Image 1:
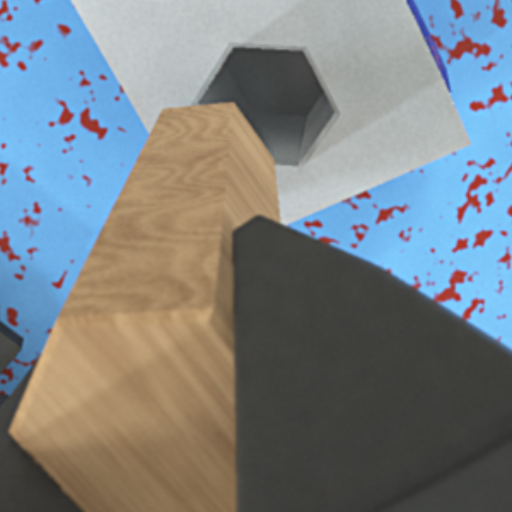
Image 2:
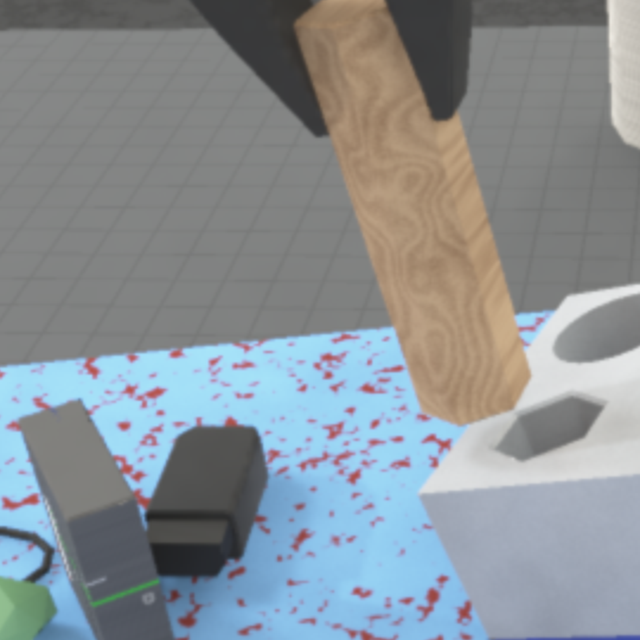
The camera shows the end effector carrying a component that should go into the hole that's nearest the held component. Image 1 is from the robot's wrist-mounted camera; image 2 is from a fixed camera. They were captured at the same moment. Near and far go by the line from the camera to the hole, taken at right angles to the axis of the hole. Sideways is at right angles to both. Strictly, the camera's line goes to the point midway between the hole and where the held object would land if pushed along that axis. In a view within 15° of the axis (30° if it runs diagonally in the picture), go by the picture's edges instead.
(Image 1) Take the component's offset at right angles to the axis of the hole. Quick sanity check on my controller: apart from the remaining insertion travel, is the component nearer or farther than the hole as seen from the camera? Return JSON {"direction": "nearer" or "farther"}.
{"direction": "farther"}
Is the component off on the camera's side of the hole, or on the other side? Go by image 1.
the other side
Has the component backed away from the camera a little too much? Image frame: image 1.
Yes
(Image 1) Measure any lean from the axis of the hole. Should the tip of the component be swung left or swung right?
It should be swung right.
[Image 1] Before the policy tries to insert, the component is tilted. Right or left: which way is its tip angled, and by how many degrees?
Left, 4.5 degrees
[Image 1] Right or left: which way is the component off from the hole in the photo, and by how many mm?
Left, 6.6 mm
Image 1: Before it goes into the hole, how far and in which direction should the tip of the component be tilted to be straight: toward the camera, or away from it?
6.6° toward the camera
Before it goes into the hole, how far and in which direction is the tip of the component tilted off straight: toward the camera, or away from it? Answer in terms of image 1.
6.6° away from the camera
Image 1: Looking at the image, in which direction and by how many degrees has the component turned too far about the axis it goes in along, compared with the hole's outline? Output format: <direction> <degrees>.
counterclockwise 6.8
